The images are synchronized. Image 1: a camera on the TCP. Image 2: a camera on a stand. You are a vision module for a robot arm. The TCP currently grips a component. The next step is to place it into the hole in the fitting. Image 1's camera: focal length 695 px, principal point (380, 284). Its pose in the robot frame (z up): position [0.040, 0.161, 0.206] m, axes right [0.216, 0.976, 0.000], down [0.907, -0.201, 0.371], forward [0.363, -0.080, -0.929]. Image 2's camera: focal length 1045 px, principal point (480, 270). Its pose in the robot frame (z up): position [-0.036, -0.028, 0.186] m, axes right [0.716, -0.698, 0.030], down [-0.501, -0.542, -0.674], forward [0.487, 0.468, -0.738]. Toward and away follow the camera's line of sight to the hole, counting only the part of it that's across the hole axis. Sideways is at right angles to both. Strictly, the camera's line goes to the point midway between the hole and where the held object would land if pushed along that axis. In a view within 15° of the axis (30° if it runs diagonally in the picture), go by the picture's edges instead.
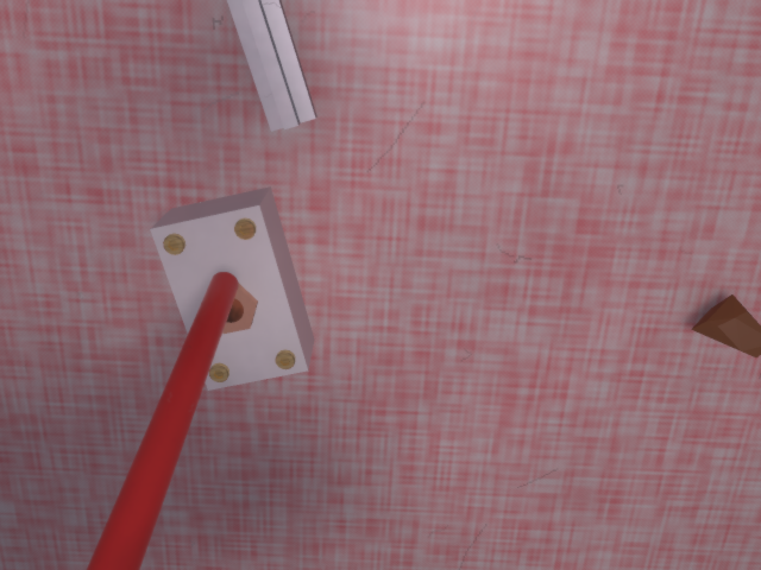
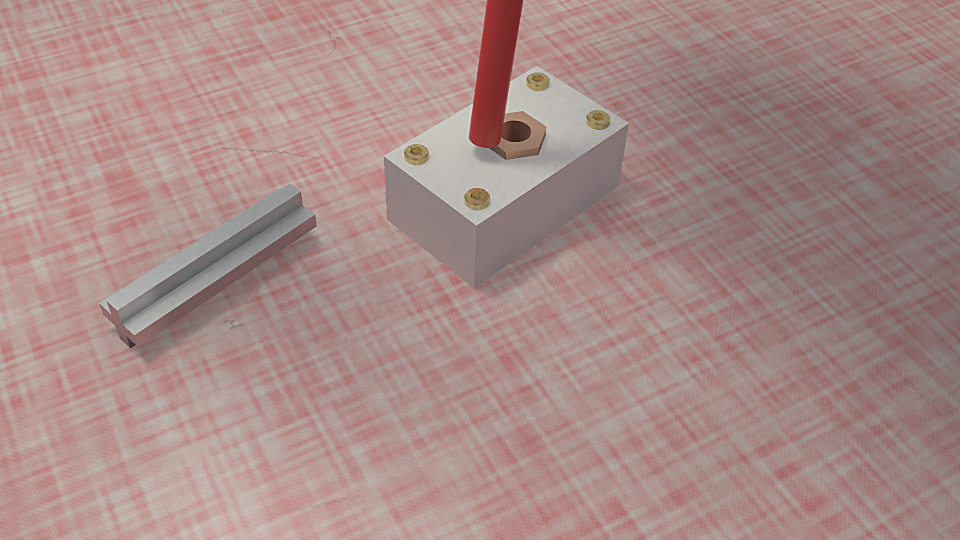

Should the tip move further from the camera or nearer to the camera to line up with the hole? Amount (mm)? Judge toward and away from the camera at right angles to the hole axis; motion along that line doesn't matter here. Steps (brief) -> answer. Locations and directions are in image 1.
Image 1: tip at (224, 283), hole at (229, 309)
Image 2: tip at (484, 138), hole at (514, 131)
Let g be the gap along the axis, d the offset away from image 1's camera, and s the offset to the right in image 1
s ≈ -4.6 mm
In image 1 it looks -6.0 mm out along the axis: 0.45 g + 0.89 d + 0.02 s = -6.0
In image 2 it looks -2.0 mm out along the axis: 0.77 g + 0.07 d + 0.64 s = -2.0
Solving: g = 1.9 mm, d = -7.6 mm
Answer: further, 7.6 mm
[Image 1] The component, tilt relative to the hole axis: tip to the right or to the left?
left
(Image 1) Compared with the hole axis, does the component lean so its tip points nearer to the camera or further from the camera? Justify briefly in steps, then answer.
If it were straight, the component would be seen about 25° from end-on
It's seen about 30° from end-on
Its back end leans 30 - 25 = 5° further from the camera, so its tip points nearer to the camera
Answer: nearer
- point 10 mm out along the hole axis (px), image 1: (222, 324)
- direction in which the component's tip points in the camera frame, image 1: [-0.01, -0.47, 0.88]
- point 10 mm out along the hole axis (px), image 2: (517, 98)
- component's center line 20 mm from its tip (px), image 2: (495, 65)
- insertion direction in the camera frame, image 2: [-0.03, 0.67, 0.74]
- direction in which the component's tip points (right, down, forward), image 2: [-0.12, 0.72, 0.68]
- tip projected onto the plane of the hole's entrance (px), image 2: (484, 143)
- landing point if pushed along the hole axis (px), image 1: (226, 281)
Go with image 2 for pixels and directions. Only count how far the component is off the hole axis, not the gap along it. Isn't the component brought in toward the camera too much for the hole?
Yes
